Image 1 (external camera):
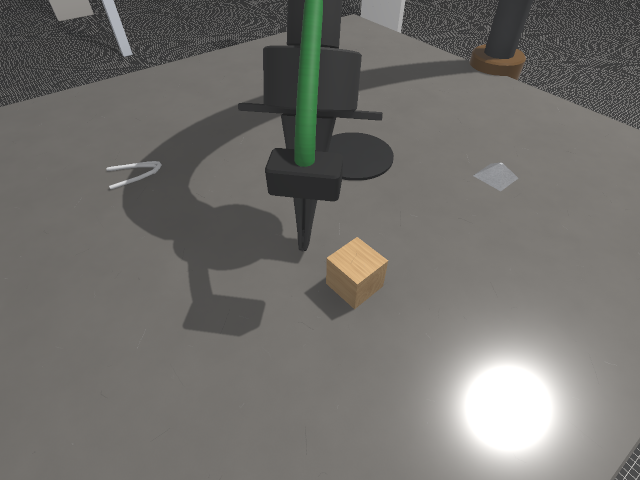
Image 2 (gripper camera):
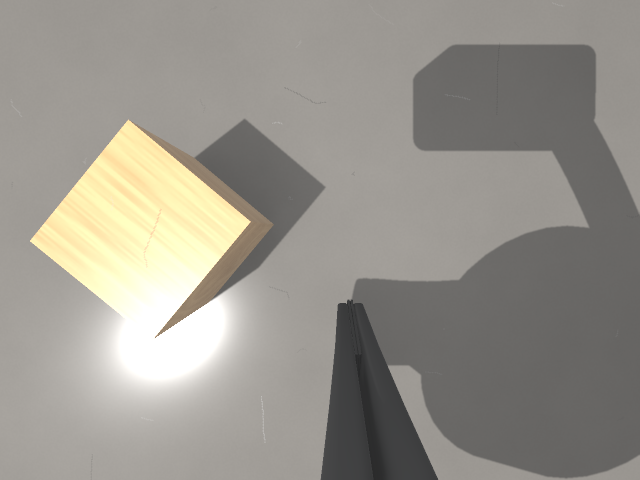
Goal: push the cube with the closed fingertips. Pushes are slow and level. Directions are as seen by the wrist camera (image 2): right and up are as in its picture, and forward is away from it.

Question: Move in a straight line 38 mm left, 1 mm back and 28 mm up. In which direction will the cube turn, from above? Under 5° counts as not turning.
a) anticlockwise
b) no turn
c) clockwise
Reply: a
